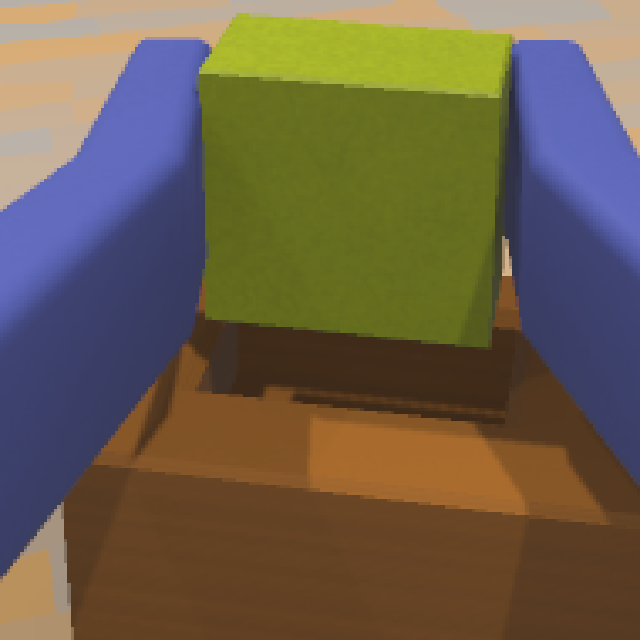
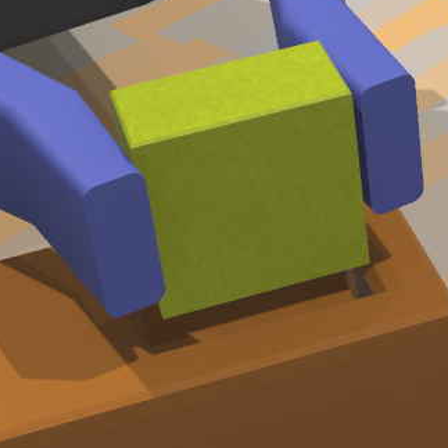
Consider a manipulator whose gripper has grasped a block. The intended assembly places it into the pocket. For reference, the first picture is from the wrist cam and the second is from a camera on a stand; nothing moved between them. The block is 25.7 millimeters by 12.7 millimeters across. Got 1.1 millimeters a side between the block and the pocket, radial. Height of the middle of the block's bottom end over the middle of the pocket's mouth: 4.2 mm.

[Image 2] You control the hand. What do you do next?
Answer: Move the block 0.001 m to the left and 0.002 m further from the camera. Then slide it straight in.
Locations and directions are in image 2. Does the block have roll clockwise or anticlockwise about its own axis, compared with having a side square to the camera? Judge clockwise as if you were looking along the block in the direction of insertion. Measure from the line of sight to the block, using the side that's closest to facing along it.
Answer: Anticlockwise
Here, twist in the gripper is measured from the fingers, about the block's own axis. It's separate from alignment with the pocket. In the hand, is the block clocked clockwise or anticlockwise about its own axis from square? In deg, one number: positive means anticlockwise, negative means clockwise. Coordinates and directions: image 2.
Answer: -10
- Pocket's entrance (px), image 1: (361, 348)
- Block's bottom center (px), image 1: (358, 296)
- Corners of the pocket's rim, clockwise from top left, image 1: (236, 288), (518, 317), (504, 416), (193, 381)
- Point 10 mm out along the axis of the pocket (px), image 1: (362, 255)
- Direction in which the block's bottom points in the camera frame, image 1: [-0.02, 0.94, 0.35]
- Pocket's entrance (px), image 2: (248, 281)
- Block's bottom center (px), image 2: (254, 262)
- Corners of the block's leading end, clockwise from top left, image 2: (141, 259), (338, 207), (370, 265), (163, 321)
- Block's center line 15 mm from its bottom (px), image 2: (239, 162)
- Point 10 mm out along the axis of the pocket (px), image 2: (238, 216)
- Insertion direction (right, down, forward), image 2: [0.11, 0.86, 0.50]
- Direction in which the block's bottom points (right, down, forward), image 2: [0.10, 0.85, 0.51]
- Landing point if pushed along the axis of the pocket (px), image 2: (258, 289)
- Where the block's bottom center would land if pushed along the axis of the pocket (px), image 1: (358, 335)
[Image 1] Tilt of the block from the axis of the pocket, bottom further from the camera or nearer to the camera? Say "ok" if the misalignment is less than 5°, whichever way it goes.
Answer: ok
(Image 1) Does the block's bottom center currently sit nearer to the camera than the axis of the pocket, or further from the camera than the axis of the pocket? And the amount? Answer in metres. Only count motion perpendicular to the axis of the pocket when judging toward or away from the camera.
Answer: Further, 0.002 m
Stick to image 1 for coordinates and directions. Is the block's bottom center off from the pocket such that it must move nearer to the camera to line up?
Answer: Yes
